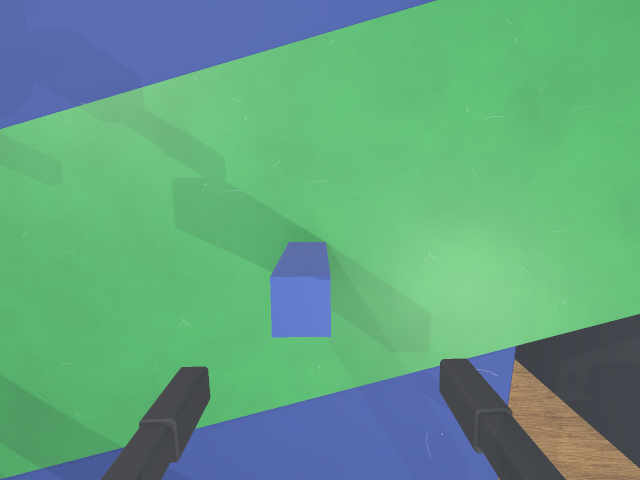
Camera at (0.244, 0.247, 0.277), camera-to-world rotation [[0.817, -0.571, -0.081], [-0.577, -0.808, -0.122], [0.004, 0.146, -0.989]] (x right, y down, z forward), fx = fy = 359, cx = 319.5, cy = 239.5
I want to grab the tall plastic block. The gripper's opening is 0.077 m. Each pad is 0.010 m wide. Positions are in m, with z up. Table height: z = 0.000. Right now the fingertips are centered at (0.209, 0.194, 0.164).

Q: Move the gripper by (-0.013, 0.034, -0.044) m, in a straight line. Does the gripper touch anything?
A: No
